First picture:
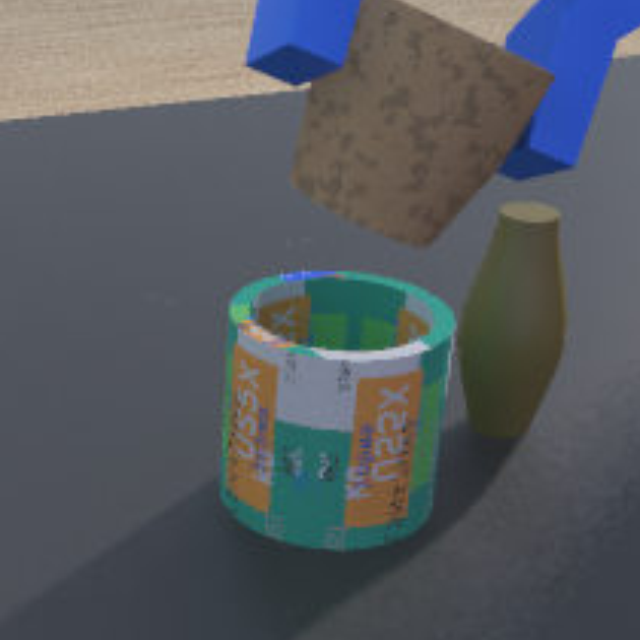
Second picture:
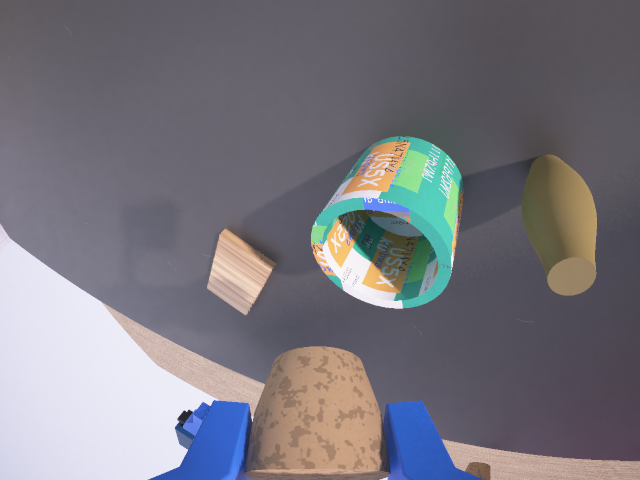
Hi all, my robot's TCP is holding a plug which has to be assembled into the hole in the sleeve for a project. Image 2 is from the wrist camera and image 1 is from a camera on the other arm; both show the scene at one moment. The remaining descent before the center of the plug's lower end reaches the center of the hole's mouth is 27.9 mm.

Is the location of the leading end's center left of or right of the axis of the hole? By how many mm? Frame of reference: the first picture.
Right, 2 mm
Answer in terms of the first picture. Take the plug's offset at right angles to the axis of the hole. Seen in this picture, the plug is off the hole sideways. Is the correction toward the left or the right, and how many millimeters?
Toward the left, 2 mm
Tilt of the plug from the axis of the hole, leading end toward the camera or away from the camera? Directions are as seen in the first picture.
Toward
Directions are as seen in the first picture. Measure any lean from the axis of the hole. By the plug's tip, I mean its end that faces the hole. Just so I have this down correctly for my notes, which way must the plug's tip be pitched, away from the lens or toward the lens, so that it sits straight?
Away
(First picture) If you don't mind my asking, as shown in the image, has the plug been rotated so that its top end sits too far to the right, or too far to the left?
Its top end sits 22° too far to the right.
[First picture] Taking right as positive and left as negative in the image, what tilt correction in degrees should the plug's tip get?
22°
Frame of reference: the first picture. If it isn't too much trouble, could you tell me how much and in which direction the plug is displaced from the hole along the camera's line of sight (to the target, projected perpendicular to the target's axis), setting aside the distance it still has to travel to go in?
22 mm toward the camera
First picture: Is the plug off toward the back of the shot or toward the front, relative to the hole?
Toward the front
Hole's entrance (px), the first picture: (341, 312)
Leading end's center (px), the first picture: (359, 212)
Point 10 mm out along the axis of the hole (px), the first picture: (345, 263)
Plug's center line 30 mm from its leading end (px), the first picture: (445, 42)
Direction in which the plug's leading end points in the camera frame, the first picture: [-0.40, 0.85, 0.35]
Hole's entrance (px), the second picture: (378, 260)
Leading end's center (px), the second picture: (317, 367)
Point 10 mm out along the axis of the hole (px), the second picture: (367, 285)
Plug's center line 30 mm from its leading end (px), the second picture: (317, 469)
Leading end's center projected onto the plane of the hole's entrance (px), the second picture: (351, 298)
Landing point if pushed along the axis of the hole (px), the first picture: (345, 363)
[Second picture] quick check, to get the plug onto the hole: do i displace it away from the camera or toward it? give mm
toward the camera, 22 mm
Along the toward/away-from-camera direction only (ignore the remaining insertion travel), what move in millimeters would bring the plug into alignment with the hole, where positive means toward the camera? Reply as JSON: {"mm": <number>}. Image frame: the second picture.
{"mm": 22}
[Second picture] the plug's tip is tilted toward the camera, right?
no
